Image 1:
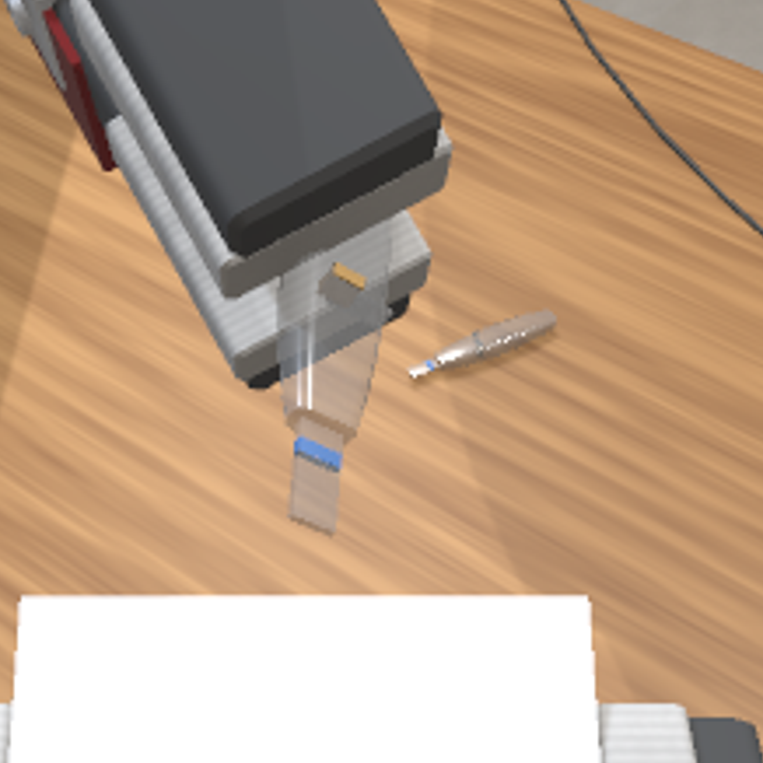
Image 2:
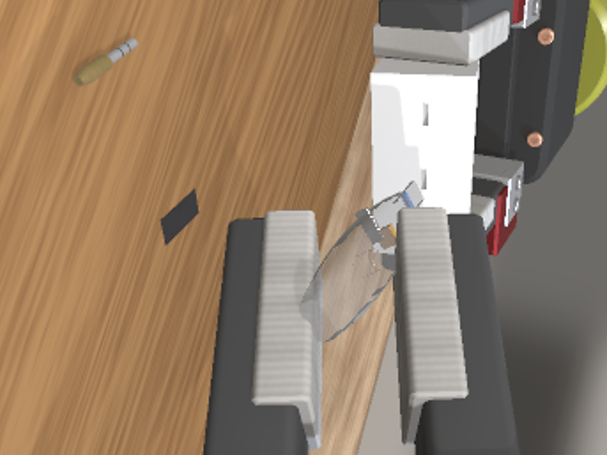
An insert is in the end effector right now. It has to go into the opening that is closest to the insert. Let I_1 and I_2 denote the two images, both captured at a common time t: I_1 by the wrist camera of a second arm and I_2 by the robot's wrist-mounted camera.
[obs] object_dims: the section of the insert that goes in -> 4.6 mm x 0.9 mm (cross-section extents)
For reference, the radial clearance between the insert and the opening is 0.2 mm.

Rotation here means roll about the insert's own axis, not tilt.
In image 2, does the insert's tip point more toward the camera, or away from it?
away
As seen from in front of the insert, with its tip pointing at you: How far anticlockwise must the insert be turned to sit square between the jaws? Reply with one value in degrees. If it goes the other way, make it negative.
30.2
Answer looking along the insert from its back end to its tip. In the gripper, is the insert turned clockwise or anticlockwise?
anticlockwise
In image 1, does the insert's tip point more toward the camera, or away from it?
toward
